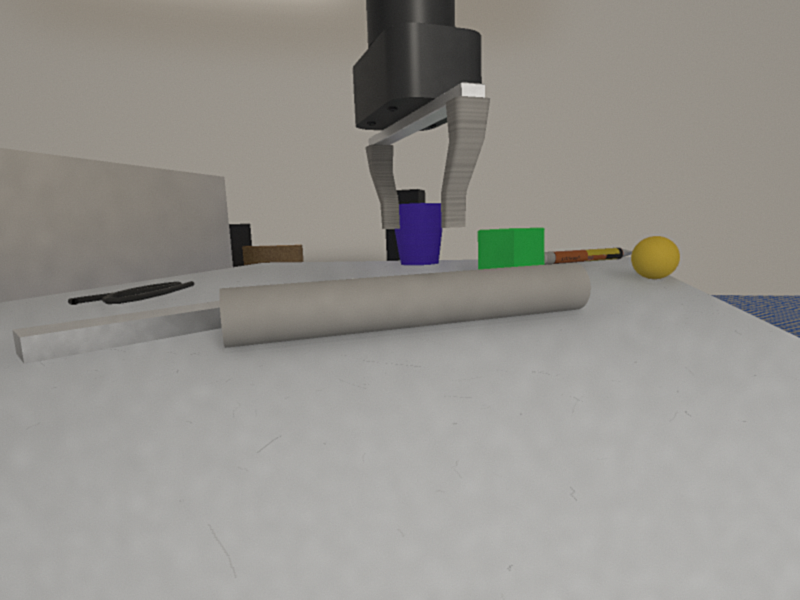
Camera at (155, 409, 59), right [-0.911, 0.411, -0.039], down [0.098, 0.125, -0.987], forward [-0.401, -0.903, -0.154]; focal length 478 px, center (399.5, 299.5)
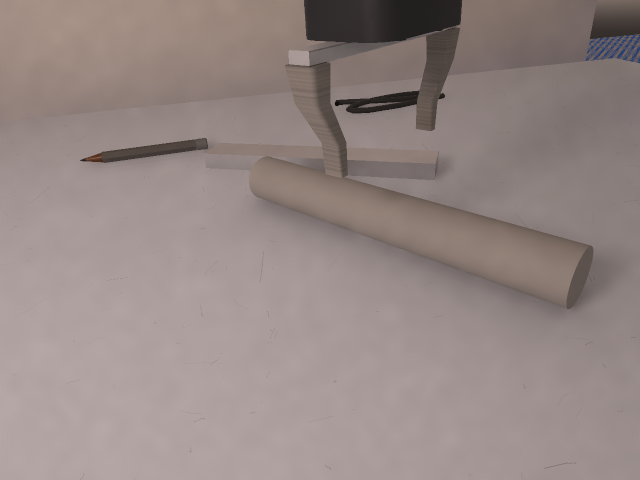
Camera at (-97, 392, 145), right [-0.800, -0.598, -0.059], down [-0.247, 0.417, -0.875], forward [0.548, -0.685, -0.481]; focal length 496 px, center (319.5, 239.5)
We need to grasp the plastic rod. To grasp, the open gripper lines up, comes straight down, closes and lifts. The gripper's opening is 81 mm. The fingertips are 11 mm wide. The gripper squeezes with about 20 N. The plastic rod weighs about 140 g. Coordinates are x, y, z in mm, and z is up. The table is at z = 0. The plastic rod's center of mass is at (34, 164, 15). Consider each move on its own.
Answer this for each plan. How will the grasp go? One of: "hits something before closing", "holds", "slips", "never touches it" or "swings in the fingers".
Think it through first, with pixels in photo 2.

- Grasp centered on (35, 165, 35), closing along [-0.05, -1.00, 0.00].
Open fingertips: (341, 211) and (421, 163)
Their height above the table: 35 mm
Way in: clear.
Between the pads: nothing. They close 5 mm short of it.
Answer: never touches it

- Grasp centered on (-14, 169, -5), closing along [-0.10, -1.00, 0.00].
Open fingertips: (419, 307) and (493, 243)
Their height above the table: -5 mm
Way in: a finger hits the table at (489, 230).
Answer: hits something before closing

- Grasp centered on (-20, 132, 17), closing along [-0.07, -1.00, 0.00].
Open fingertips: (466, 241) and (526, 189)
Their height above the table: 17 mm
Way in: a finger hits the plastic rod at (476, 220).
Answer: hits something before closing

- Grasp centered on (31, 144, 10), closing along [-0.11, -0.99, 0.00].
Open fingertips: (366, 238) and (442, 191)
Their height above the table: 10 mm
Way in: clear.
The fingers overlap it by 20 mm from their tips.
Width at the pads: 30 mm
Once gripped, the pads press on it head-on.
Weight: about 140 g
Center of mass: (386, 216), 2 mm horizontally from the middle of where it's gripped
The pads can hold that.
Answer: holds

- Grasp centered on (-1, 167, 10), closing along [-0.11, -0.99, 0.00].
Open fingertips: (397, 274) and (476, 215)
Their height above the table: 10 mm
Way in: clear.
The fingers overlap it by 21 mm from their tips.
Width at the pads: 29 mm
Once gripped, the pads press on it head-on.
Weight: about 140 g
Center of mass: (386, 216), 36 mm horizontally from the middle of where it's gripped
The pads can hold that.
Answer: holds

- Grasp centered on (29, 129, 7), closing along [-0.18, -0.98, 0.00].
Open fingertips: (379, 231) and (458, 189)
Their height above the table: 7 mm
Way in: a finger hits the plastic rod at (374, 194).
Answer: hits something before closing

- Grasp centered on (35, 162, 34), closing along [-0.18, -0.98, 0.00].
Open fingertips: (337, 209) and (430, 165)
Their height above the table: 34 mm
Way in: clear.
Between the pads: nothing. They close 3 mm short of it.
Answer: never touches it
